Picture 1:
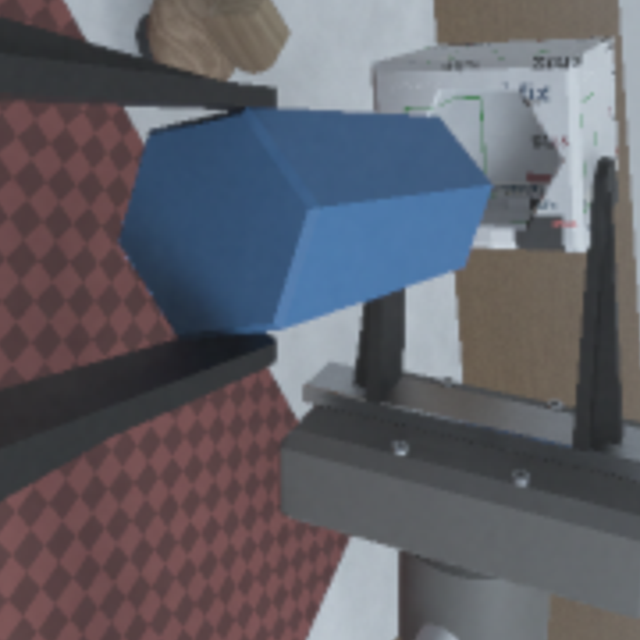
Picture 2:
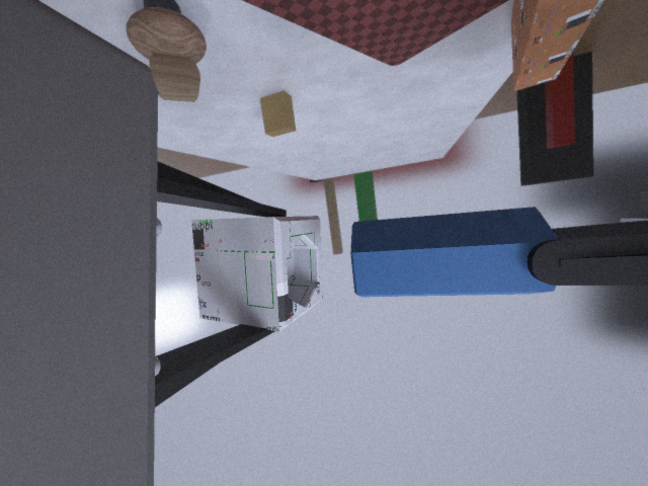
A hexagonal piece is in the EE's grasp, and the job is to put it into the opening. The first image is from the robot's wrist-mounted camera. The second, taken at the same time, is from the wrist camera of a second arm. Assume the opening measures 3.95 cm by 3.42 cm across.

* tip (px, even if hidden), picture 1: (414, 197)
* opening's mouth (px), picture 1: (482, 159)
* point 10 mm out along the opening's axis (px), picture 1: (470, 167)
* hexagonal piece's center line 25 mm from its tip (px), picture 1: (362, 205)
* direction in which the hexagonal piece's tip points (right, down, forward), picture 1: [0.44, 0.00, 0.90]
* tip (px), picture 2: (355, 260)
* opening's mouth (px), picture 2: (304, 271)
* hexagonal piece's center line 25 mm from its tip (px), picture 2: (409, 258)
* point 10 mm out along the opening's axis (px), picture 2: (321, 272)
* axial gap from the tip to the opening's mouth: 29.4 mm
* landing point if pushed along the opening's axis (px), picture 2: (301, 259)
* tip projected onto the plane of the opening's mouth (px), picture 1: (456, 169)

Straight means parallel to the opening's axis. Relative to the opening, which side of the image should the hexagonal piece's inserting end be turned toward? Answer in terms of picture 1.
Left

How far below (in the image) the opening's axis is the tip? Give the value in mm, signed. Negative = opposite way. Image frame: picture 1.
+3.2

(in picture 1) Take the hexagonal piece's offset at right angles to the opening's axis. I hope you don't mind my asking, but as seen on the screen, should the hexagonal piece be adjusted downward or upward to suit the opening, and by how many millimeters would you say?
Upward, 3.2 mm

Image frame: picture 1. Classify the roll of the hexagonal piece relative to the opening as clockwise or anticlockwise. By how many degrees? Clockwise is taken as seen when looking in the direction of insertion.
anticlockwise, 10°

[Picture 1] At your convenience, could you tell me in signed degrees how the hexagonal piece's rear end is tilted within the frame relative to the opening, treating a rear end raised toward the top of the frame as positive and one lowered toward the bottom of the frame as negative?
+10°
